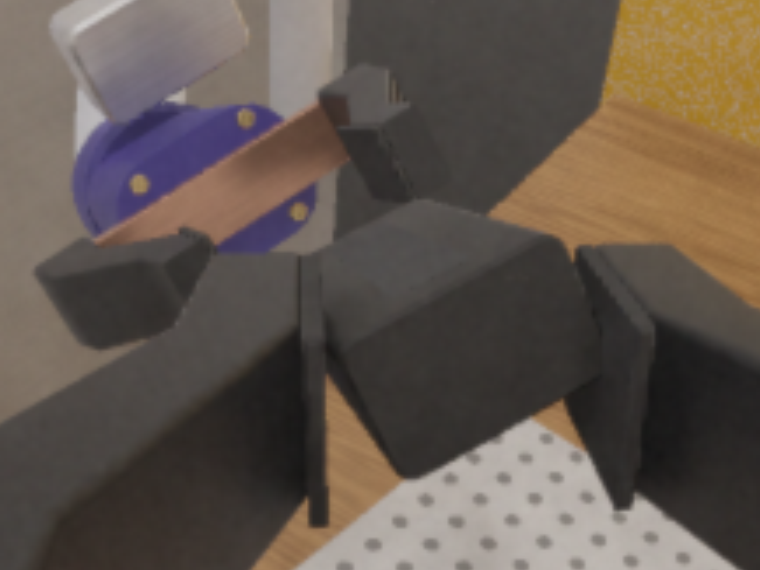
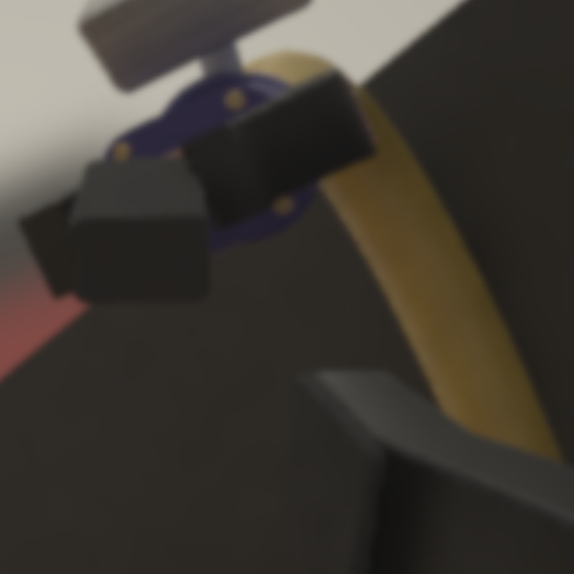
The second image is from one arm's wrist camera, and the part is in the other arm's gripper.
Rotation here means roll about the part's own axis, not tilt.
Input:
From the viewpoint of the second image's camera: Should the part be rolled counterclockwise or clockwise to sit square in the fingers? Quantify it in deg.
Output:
25.1 degrees counterclockwise
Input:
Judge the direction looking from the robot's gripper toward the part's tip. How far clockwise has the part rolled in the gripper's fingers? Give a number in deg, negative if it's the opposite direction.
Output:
-25.1
